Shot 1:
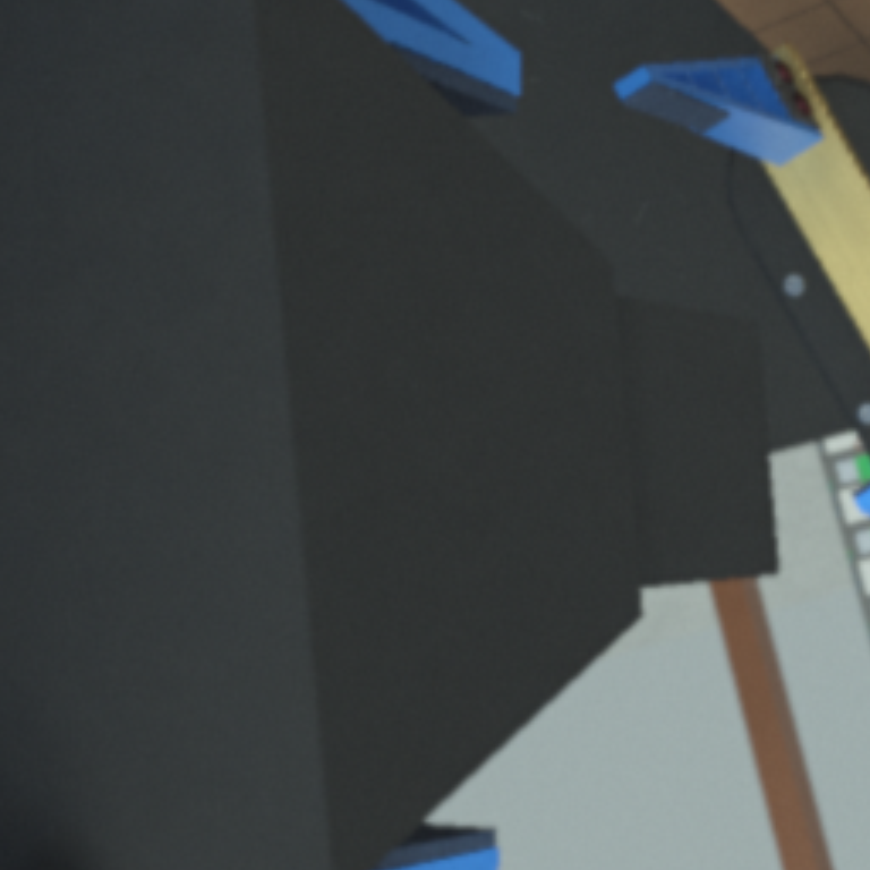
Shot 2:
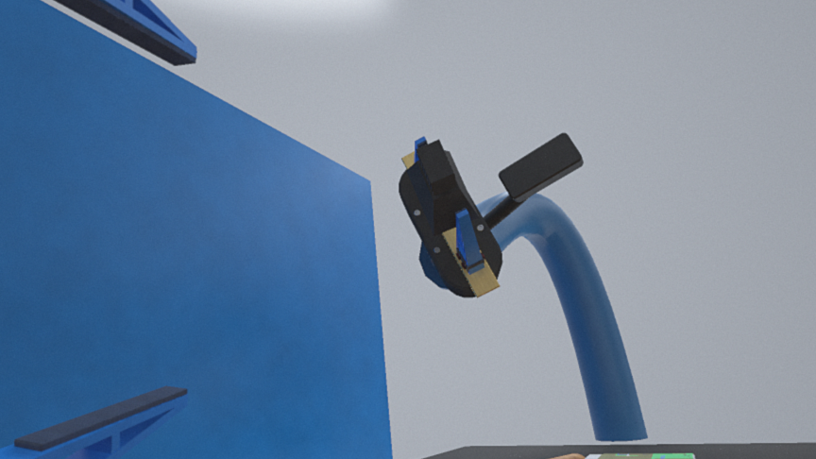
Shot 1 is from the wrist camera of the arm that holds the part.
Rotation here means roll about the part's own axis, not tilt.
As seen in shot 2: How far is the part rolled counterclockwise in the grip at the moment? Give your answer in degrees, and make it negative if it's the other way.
-5

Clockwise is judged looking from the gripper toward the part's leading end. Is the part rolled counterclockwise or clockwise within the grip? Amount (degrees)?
5° counterclockwise

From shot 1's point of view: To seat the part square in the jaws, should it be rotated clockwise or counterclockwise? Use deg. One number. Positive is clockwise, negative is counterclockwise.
5

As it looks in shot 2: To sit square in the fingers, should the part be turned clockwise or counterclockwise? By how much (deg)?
5° counterclockwise
